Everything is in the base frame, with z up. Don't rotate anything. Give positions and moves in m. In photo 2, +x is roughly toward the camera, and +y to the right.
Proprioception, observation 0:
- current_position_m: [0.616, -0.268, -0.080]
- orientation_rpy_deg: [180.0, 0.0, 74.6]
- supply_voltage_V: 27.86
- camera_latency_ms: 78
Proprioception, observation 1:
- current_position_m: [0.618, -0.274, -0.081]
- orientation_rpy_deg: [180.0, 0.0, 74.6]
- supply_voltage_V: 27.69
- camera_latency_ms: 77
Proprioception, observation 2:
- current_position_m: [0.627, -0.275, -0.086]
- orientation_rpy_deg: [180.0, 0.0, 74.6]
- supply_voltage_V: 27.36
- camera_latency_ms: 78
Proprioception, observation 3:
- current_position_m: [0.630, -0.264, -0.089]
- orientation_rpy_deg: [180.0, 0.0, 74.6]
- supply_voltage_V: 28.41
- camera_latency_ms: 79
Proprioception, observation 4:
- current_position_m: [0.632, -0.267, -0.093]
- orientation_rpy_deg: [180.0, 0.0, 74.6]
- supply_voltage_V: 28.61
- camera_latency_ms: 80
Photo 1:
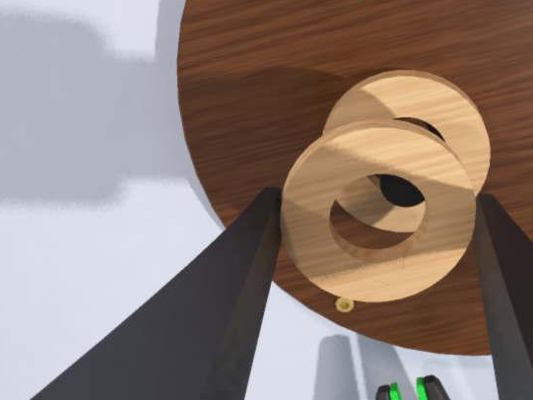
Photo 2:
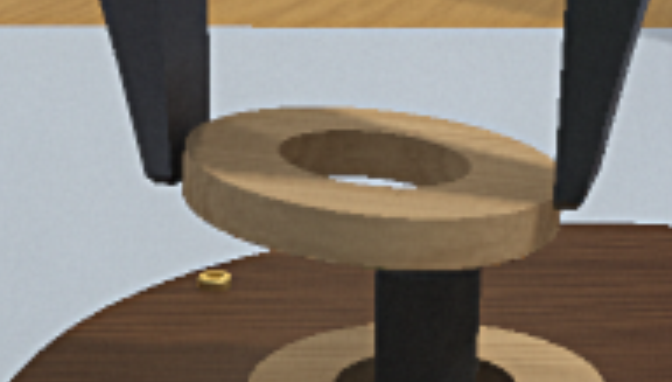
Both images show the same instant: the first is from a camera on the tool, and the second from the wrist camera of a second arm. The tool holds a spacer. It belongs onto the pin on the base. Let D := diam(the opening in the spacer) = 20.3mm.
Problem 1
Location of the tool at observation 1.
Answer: [0.618, -0.274, -0.081]

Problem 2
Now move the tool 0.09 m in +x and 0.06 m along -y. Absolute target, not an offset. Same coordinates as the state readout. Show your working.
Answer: Now at [0.632, -0.267, -0.093]
Move by [0.090, -0.060, 0.000]
x: 0.632 + 0.090 = 0.722
y: -0.267 - 0.060 = -0.327
z: -0.093 + 0.000 = -0.093
Answer: [0.722, -0.327, -0.093]
